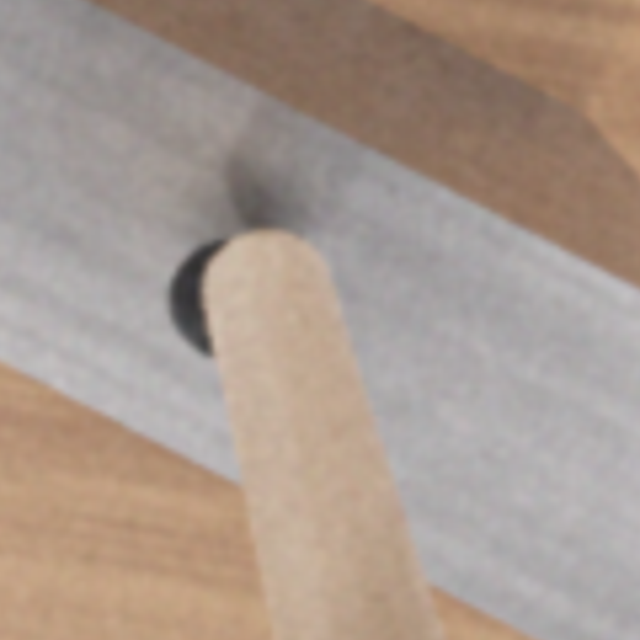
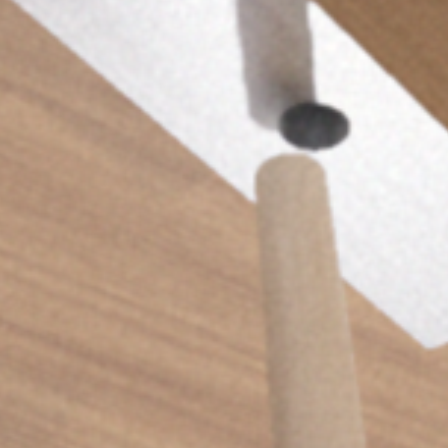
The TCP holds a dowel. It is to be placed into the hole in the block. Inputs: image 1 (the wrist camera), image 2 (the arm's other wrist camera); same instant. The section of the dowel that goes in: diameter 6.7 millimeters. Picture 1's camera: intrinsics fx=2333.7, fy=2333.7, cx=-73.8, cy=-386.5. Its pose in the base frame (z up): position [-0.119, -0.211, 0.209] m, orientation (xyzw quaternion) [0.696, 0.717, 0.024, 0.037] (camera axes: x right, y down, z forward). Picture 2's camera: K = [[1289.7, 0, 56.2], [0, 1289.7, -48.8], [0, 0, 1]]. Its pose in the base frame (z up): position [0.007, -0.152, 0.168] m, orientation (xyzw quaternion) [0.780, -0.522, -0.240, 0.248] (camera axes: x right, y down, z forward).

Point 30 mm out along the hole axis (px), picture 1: (309, 570)
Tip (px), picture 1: (267, 289)
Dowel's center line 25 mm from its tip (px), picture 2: (314, 412)
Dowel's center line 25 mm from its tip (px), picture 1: (344, 585)
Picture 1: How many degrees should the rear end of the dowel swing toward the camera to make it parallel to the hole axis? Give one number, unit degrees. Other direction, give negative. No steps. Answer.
7.2
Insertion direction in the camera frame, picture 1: [0.02, -0.09, 1.00]
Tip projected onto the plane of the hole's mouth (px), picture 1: (256, 256)
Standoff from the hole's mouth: 4.8 mm
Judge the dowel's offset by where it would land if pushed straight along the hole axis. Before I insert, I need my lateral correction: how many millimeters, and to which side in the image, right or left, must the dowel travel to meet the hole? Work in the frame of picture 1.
2.0 mm, left
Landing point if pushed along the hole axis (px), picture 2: (289, 139)
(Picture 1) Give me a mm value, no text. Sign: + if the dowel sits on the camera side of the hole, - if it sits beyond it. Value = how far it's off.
1.9
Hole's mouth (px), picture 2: (314, 127)
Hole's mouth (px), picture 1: (230, 299)
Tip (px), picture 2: (290, 179)
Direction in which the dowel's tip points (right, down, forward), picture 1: [0.01, -0.21, 0.98]
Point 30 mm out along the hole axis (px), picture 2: (329, 427)
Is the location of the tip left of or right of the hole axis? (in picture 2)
Left
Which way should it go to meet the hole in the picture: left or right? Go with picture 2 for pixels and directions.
Right
